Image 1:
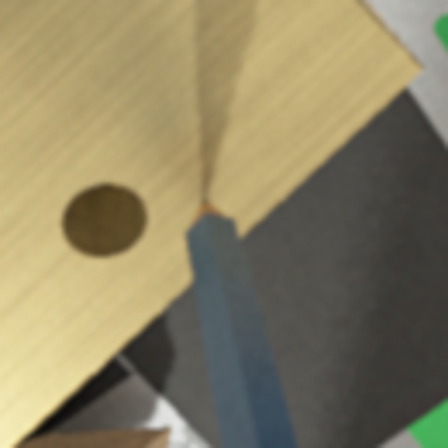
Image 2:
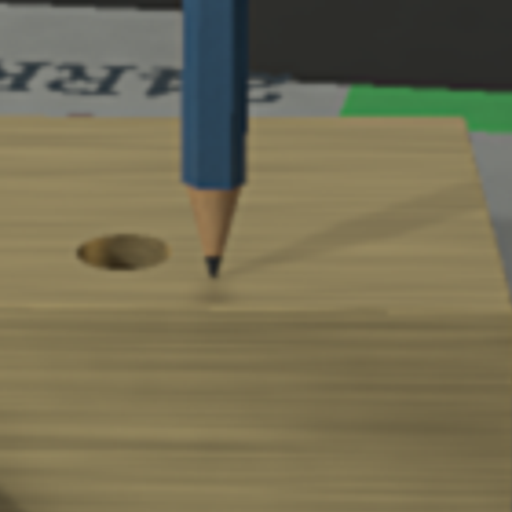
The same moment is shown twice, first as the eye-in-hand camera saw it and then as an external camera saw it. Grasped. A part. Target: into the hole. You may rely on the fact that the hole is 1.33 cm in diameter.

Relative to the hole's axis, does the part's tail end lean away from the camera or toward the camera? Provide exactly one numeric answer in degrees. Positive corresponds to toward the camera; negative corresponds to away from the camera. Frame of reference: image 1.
6

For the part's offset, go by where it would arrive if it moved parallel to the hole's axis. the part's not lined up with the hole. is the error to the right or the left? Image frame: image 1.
to the right

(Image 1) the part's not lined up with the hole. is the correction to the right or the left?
to the left

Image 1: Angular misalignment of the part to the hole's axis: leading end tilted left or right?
right
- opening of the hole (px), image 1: [105, 221]
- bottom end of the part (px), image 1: [204, 201]
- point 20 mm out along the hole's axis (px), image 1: [117, 294]
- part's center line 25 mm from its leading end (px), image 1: [221, 277]
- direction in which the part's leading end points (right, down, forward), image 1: [-0.18, -0.28, 0.94]
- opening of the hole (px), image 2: [124, 252]
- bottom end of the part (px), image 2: [213, 277]
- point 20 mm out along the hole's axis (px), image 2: [121, 113]
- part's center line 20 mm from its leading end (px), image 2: [214, 129]
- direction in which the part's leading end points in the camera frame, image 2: [0.00, 1.00, 0.09]
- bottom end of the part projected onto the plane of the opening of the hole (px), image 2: [213, 278]
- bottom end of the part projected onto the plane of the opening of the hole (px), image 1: [204, 201]

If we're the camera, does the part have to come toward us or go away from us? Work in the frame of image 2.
away from us

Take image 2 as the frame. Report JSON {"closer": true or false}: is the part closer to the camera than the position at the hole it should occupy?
{"closer": true}

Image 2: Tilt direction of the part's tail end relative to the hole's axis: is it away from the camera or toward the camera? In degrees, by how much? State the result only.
7° away

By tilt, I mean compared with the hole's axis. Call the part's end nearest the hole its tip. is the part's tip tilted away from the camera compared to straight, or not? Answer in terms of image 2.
no
